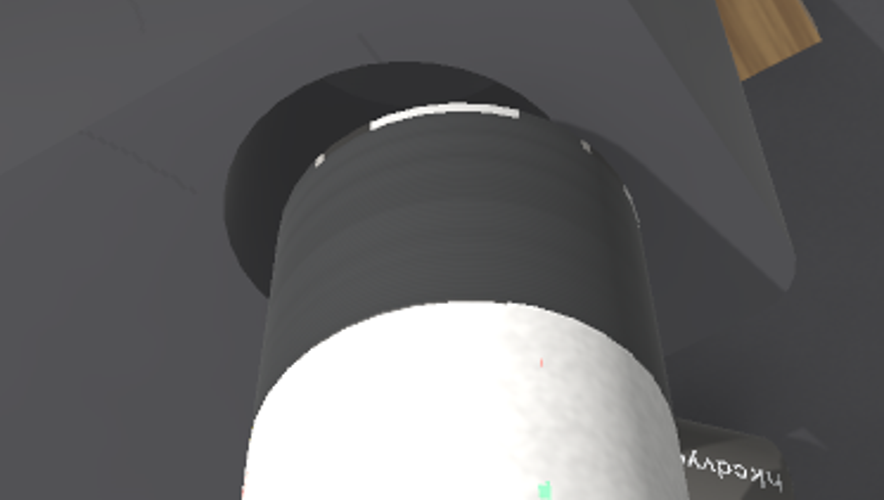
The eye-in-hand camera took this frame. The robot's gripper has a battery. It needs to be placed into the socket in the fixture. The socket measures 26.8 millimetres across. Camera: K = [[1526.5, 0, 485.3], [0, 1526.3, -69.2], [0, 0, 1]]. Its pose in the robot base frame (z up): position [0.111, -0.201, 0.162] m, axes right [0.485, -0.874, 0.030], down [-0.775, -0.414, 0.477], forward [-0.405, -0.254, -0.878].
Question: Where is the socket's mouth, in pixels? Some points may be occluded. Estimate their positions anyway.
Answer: x=406, y=213
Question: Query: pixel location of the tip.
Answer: x=459, y=248
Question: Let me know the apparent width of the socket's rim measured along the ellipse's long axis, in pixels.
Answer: 362
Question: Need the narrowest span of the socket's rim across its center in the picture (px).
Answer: 286
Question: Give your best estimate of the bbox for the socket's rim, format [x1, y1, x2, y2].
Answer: [223, 62, 585, 348]
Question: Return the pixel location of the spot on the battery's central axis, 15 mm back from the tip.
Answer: x=463, y=405
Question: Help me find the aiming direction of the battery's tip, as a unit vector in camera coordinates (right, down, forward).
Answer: [-0.03, -0.48, 0.88]
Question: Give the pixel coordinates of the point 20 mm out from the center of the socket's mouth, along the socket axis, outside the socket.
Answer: x=400, y=418
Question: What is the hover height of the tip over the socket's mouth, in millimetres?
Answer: 3.5
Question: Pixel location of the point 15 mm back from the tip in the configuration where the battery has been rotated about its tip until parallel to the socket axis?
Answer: x=463, y=405
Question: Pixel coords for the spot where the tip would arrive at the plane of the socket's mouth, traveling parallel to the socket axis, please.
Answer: x=458, y=218
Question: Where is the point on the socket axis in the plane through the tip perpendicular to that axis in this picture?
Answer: x=405, y=244
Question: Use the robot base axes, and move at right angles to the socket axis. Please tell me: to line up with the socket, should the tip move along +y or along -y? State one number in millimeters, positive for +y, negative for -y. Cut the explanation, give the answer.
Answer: 3.7
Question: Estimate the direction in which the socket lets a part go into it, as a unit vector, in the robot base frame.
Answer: [0.00, 0.00, -1.00]
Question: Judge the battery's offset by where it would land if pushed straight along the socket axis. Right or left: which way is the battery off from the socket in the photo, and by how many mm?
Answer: Right, 3.9 mm
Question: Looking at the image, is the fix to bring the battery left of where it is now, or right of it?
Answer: The fix is to bring it left.
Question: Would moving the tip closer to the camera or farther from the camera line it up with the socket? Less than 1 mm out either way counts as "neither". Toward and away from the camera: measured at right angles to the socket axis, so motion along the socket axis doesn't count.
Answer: neither
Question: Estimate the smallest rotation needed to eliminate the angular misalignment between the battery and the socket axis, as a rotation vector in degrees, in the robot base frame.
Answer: [0, 0, 0]
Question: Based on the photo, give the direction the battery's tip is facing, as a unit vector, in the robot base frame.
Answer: [0.00, 0.00, -1.00]
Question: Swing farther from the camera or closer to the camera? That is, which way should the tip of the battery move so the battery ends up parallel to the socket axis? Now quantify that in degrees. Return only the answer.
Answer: 0 degrees
